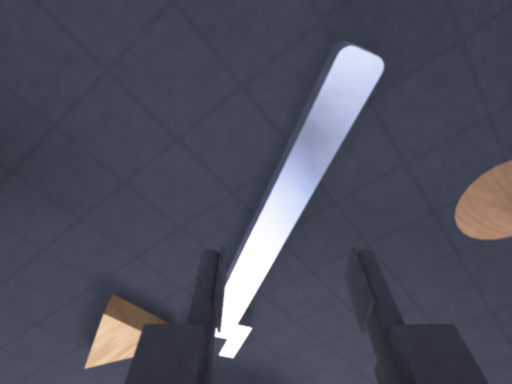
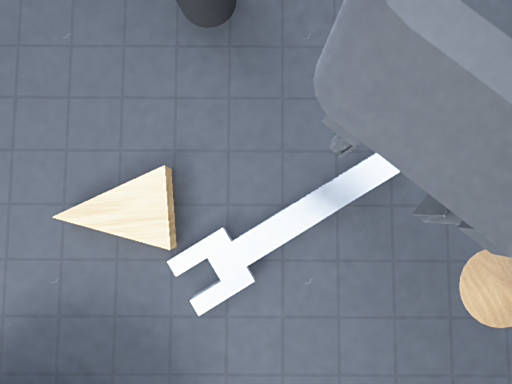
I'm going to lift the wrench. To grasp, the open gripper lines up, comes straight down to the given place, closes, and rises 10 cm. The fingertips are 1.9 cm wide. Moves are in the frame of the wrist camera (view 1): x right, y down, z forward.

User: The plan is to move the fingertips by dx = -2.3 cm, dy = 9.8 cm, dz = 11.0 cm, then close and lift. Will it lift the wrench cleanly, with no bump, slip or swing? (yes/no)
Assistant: no
